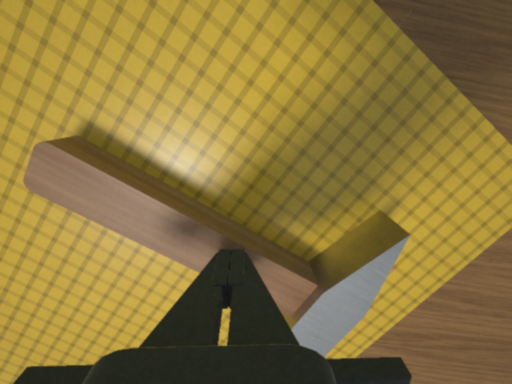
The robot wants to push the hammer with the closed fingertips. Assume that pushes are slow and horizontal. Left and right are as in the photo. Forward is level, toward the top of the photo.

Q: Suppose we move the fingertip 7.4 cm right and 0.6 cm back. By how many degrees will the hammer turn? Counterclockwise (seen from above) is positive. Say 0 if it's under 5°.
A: -18

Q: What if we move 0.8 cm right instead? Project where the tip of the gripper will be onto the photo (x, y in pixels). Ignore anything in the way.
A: (248, 260)

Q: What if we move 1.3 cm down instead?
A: (233, 245)

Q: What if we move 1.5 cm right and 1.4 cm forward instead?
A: (261, 234)

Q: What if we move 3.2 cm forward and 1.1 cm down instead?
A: (231, 192)

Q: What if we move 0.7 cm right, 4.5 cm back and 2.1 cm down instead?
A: (248, 299)
